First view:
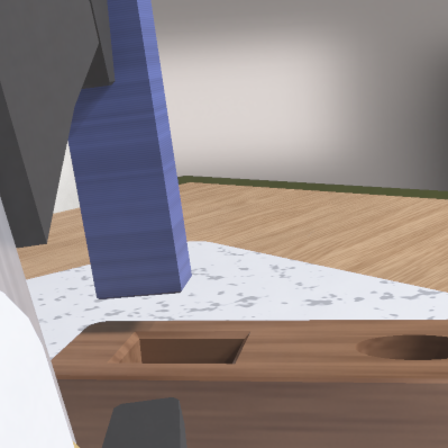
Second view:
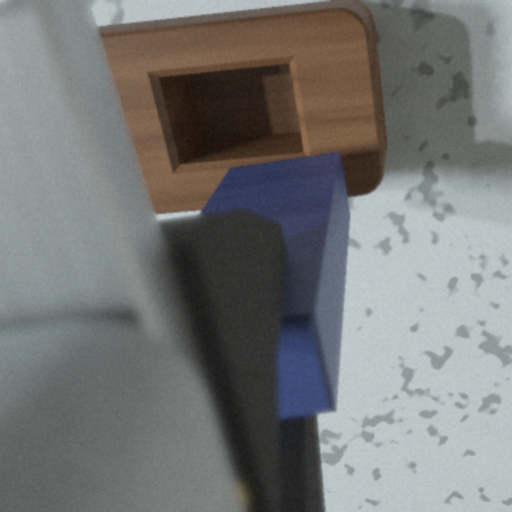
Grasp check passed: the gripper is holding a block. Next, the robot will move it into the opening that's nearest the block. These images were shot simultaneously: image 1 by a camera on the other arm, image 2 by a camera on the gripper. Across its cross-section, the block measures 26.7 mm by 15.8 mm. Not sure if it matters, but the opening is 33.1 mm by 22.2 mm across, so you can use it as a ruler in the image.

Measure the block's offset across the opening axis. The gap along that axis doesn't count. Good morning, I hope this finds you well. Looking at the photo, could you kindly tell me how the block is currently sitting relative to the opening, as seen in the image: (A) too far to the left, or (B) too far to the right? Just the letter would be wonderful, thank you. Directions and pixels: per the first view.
A

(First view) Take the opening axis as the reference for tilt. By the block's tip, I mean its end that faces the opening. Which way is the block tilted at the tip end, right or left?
Right

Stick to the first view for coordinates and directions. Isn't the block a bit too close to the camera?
No

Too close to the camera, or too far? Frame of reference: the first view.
Too far.
